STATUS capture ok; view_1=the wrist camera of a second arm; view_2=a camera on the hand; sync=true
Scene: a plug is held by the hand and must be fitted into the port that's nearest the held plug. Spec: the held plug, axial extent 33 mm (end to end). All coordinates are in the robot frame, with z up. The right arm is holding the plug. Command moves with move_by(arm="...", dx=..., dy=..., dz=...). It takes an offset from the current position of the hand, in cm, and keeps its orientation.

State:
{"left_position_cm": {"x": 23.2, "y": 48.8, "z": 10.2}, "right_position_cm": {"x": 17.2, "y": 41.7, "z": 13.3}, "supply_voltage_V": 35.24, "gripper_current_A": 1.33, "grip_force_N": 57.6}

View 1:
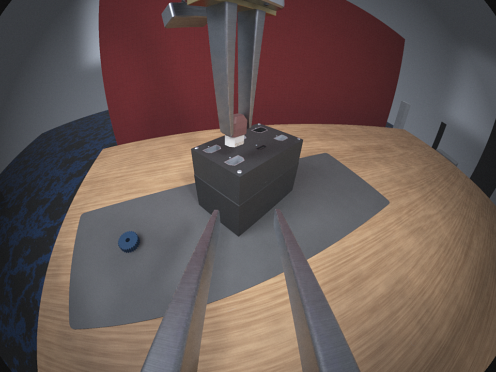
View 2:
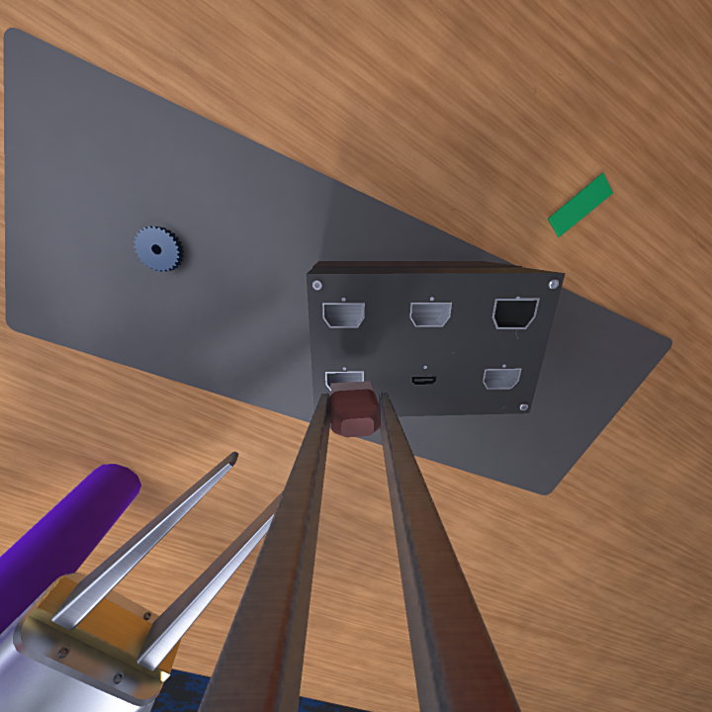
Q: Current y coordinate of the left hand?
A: 48.8 cm
